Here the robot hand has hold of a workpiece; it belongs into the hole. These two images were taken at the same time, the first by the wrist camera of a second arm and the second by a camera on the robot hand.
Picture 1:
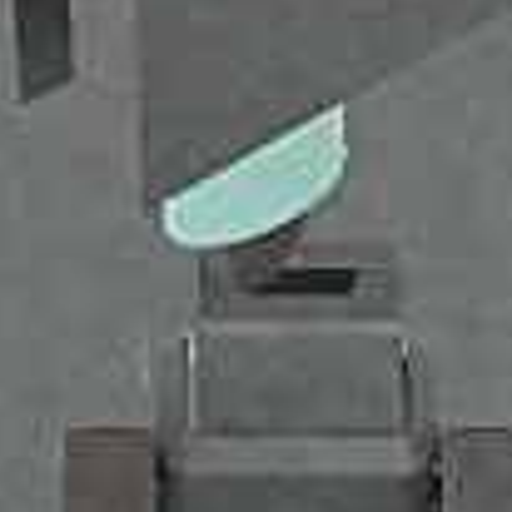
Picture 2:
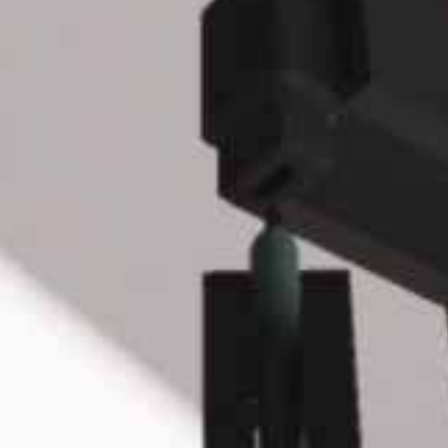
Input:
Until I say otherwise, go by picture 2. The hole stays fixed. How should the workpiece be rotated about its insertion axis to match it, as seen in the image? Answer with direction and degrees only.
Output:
clockwise 39 degrees
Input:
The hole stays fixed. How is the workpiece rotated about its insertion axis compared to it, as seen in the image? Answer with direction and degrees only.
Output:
counterclockwise 39 degrees
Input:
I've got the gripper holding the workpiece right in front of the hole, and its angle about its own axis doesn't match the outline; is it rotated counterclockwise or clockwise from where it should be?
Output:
It's rotated 39° counterclockwise from where it should be.
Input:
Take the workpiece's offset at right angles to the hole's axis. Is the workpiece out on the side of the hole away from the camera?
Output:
Yes
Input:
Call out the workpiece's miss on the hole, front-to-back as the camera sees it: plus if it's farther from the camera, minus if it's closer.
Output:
+2.2 mm
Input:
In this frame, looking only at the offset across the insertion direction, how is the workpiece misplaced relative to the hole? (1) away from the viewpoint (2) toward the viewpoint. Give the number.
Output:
1
